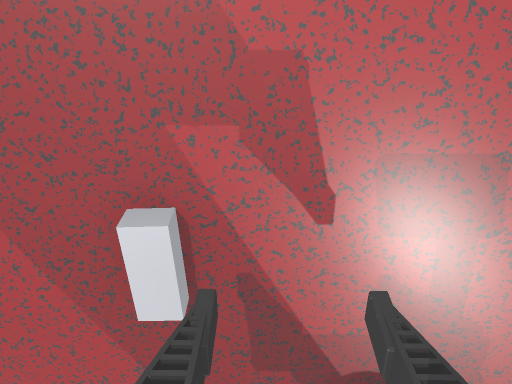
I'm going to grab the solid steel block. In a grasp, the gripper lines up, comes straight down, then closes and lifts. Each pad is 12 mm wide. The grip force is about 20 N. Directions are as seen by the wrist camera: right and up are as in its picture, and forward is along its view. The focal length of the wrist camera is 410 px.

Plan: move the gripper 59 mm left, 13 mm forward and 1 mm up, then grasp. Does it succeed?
No.

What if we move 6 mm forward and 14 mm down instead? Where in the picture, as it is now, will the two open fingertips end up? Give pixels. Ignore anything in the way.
(218, 333) and (362, 335)
